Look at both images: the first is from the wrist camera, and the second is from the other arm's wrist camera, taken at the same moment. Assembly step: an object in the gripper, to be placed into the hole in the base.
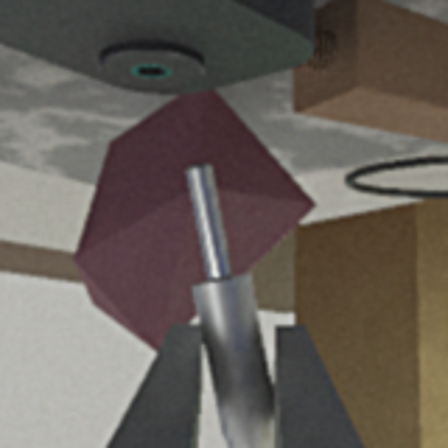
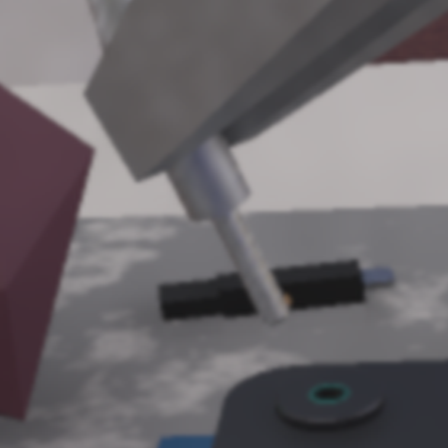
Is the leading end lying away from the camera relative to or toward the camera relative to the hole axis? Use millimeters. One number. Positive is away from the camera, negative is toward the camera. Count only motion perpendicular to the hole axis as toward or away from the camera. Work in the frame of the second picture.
-5.1
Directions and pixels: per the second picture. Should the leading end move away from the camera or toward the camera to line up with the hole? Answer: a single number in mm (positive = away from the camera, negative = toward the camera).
+5.1
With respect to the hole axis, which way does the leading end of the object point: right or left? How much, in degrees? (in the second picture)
right, 18°
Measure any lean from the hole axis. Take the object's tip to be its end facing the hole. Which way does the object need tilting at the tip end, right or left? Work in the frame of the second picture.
Left
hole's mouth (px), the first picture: (151, 71)
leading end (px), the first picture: (198, 165)
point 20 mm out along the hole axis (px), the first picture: (146, 194)
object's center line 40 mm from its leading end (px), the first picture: (249, 421)
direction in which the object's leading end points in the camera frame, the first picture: [-0.20, -0.98, 0.04]
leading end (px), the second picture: (278, 319)
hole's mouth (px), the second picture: (329, 393)
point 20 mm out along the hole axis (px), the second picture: (313, 269)
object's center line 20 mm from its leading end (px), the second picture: (213, 190)
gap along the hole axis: 15.1 mm
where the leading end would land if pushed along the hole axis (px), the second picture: (291, 413)
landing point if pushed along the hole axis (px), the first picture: (201, 72)
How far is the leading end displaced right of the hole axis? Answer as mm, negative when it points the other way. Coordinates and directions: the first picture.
+7.8
